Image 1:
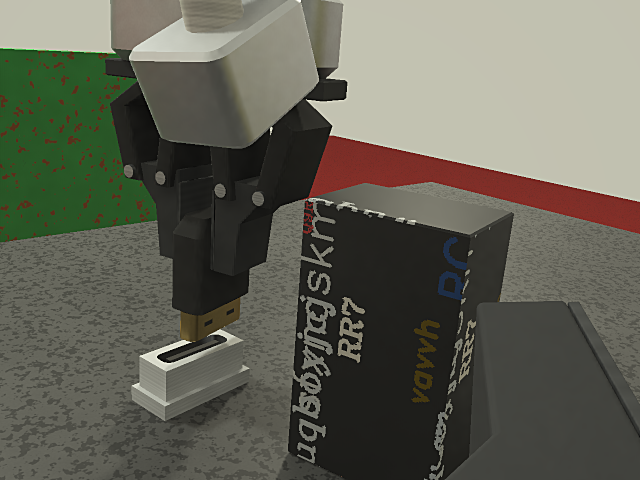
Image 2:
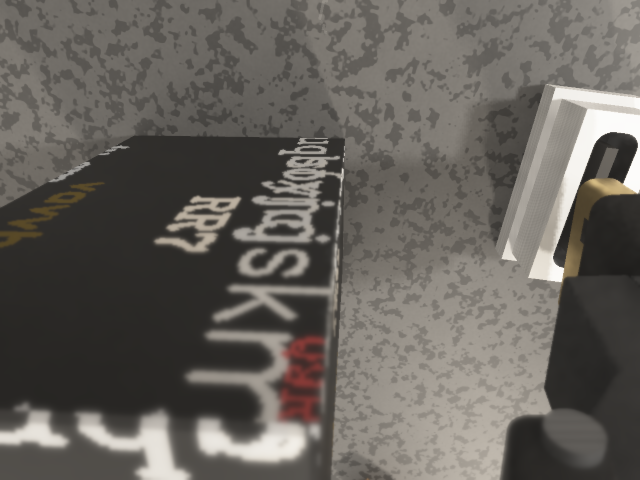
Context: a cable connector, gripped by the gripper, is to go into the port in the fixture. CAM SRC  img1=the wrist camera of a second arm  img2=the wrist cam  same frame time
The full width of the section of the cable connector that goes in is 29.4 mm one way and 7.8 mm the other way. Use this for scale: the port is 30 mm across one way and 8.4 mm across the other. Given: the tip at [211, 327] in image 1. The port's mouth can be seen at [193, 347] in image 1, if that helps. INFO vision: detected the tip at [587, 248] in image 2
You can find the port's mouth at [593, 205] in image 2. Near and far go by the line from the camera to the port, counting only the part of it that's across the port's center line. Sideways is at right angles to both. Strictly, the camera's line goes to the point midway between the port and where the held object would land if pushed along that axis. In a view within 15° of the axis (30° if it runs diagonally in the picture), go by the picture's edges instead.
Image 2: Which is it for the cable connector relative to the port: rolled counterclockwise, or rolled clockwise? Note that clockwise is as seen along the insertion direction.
counterclockwise
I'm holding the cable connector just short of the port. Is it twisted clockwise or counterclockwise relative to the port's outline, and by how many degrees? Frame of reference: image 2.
Counterclockwise, 10 degrees.
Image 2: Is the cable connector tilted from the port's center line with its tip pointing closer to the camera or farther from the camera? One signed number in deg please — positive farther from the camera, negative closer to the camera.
0
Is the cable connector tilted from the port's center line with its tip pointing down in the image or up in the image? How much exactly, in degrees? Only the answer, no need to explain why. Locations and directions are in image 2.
0 deg
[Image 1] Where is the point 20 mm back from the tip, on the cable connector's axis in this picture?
[212, 277]
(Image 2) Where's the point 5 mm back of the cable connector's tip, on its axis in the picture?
[599, 260]
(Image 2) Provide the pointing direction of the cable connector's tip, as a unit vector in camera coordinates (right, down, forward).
[0.06, -0.43, 0.90]
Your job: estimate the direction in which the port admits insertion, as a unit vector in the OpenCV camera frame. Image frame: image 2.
[0.06, -0.43, 0.90]
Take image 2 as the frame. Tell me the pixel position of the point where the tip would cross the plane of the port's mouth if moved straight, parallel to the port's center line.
[572, 233]
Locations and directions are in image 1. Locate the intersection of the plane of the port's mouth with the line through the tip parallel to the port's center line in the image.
[210, 344]
